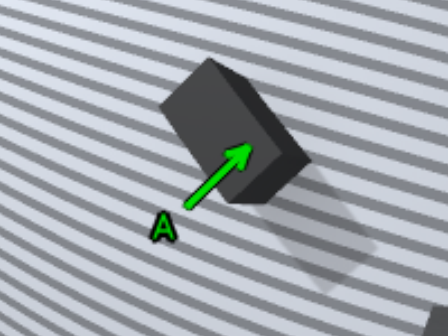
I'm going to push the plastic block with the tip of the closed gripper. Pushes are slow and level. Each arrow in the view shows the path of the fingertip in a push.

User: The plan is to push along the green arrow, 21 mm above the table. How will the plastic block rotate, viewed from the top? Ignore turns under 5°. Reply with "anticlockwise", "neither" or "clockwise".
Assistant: anticlockwise
